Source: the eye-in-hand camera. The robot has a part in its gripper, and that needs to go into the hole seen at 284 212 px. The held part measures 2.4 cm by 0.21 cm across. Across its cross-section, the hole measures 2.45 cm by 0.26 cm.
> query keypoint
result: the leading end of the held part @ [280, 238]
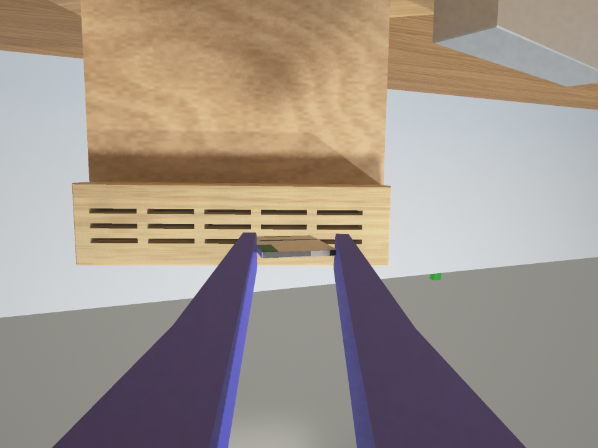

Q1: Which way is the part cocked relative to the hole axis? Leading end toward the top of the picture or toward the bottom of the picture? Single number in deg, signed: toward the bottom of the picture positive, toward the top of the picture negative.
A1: +0.2
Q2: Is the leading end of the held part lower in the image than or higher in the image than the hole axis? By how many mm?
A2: lower, 3.8 mm
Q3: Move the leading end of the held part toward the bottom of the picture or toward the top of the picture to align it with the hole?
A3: up
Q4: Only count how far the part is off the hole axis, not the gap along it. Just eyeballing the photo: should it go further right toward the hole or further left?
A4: It should go further right.
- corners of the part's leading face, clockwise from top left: [248, 236], [310, 235], [310, 240], [248, 241]
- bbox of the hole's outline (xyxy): [260, 209, 307, 215]
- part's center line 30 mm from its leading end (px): [298, 252]
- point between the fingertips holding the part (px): [295, 249]
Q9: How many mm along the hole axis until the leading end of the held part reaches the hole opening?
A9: Hard to tell when looking along the axis: about 48 to 72 mm. A side view would settle it.
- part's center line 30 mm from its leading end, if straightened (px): [279, 253]
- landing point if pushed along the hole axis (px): [280, 219]
